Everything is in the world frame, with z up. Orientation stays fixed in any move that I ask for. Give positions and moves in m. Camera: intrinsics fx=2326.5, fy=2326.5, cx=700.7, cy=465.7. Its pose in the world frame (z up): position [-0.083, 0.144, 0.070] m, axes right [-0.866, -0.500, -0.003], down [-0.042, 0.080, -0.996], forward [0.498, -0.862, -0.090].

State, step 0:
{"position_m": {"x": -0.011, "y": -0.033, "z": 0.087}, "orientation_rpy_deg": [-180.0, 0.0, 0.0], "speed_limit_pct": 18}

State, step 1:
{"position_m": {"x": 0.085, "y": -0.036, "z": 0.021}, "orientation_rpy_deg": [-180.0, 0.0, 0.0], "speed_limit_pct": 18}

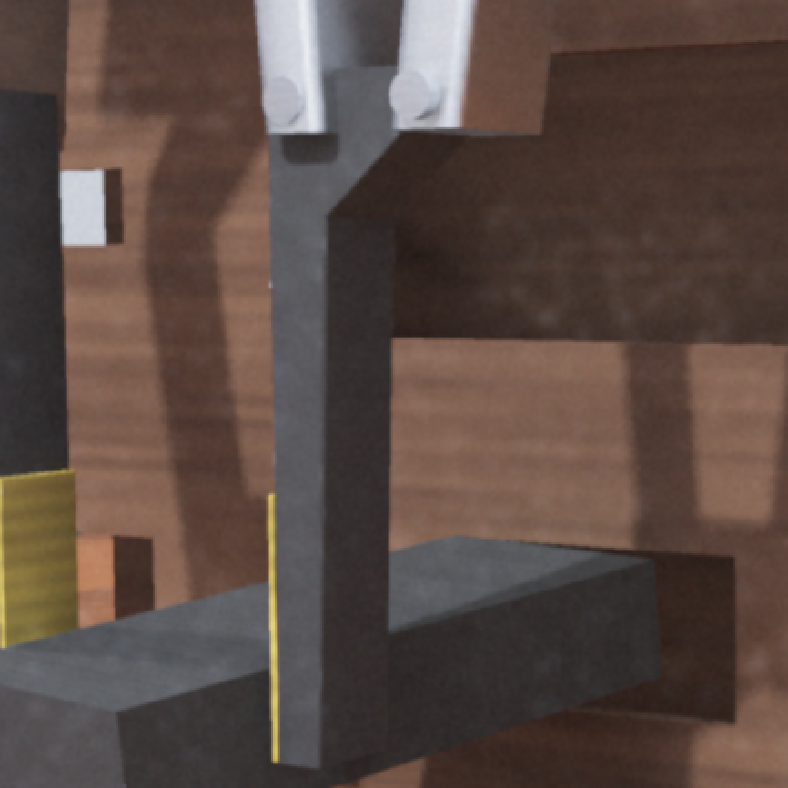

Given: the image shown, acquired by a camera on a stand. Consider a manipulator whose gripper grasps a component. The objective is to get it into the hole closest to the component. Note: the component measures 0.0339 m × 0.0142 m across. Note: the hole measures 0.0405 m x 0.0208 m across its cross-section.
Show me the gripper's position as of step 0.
{"x": -0.011, "y": -0.033, "z": 0.087}
